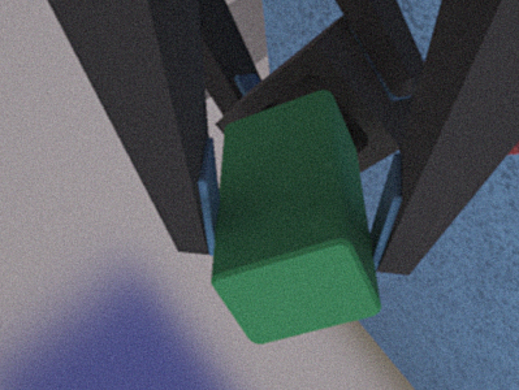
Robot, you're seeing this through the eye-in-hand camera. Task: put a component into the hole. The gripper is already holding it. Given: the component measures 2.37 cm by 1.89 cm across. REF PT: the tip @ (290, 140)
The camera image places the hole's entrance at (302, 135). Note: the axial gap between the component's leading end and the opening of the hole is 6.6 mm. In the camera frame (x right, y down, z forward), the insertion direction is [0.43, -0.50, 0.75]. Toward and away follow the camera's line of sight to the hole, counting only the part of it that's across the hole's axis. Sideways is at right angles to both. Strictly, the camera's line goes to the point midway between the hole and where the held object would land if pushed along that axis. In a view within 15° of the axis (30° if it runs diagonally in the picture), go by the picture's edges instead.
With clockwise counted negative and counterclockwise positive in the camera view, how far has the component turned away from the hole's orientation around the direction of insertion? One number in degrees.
-22°
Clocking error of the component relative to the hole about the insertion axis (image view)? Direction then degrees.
CW 22 deg
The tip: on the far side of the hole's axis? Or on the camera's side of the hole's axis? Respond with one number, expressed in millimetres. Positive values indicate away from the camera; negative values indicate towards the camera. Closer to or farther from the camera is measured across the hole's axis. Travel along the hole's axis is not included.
-1.6
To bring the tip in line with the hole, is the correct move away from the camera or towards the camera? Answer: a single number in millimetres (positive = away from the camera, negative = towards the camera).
+1.6
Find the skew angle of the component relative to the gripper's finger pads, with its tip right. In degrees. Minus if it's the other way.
-5
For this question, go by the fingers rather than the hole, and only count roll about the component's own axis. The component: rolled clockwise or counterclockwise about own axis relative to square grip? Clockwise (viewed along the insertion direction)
counterclockwise
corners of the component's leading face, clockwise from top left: (225, 126), (327, 89), (355, 154), (258, 186)
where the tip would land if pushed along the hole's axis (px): (301, 127)
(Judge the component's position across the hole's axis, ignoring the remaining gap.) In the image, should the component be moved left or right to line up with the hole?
Right
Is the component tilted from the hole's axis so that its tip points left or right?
left
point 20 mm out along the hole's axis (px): (266, 179)
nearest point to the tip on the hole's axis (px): (291, 149)
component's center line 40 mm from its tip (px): (296, 278)
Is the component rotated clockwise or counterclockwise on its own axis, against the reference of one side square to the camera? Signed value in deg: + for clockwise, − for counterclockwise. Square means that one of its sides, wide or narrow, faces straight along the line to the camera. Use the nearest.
-20
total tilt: 24 degrees
